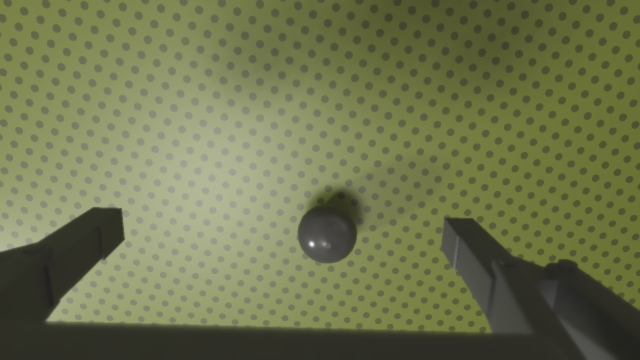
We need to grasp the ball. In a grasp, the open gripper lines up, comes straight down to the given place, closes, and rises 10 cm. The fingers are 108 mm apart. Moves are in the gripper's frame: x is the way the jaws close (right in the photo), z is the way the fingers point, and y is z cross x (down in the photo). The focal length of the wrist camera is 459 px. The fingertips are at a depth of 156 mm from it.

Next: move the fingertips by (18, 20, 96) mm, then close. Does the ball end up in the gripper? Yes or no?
No

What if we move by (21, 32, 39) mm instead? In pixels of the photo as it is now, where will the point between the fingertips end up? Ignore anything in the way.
(338, 263)

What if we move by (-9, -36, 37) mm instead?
(267, 106)

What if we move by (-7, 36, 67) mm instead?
(278, 242)

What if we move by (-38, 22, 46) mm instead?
(206, 232)

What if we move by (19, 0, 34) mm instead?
(337, 197)

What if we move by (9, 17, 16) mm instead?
(310, 253)

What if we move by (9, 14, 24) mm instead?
(309, 239)

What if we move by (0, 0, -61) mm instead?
(262, 340)
